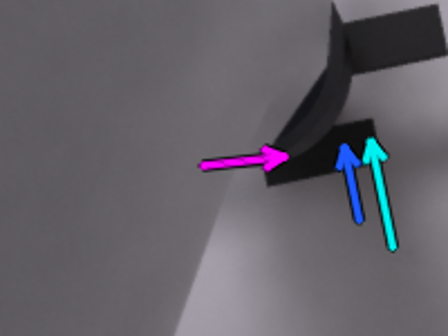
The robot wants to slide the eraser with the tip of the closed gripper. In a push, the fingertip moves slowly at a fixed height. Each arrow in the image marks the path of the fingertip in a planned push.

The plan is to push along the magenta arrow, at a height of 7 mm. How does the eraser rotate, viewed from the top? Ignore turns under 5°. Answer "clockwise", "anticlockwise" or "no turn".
no turn
